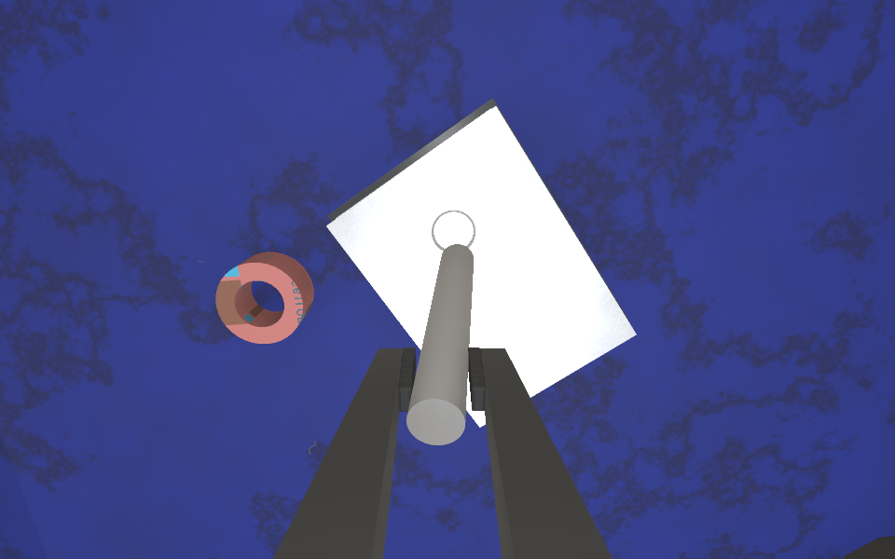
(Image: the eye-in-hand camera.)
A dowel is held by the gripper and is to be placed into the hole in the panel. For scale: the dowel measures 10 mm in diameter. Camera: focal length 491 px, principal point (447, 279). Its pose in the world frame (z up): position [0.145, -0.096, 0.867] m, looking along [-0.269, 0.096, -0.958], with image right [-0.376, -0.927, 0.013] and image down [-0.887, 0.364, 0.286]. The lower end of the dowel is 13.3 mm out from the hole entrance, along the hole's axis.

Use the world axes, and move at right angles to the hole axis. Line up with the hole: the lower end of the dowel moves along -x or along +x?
+x
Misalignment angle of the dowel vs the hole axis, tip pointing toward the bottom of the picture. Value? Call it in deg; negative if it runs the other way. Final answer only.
-8
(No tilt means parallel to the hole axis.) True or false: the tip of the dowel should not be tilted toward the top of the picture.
True
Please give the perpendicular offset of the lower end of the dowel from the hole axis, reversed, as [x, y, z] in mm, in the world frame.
[5.6, -1.4, 0.0]
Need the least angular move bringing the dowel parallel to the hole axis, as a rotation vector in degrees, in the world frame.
[8, 6, 0]
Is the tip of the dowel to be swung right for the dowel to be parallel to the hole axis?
No
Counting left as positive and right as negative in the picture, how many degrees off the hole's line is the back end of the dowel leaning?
5°
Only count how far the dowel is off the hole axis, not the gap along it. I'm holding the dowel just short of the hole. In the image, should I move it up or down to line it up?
up
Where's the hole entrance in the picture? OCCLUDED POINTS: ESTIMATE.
(453, 232)
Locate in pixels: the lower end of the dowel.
(457, 259)
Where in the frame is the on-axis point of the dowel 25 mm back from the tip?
(452, 297)
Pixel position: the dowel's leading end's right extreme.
(474, 260)
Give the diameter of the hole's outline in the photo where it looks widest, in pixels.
40
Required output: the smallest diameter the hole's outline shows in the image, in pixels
39
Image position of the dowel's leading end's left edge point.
(441, 259)
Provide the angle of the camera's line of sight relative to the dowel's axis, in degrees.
23
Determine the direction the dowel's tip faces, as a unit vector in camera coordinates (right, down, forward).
[0.07, -0.42, 0.90]
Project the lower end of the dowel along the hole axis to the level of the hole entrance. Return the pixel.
(456, 249)
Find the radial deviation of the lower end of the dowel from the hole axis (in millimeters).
5.8
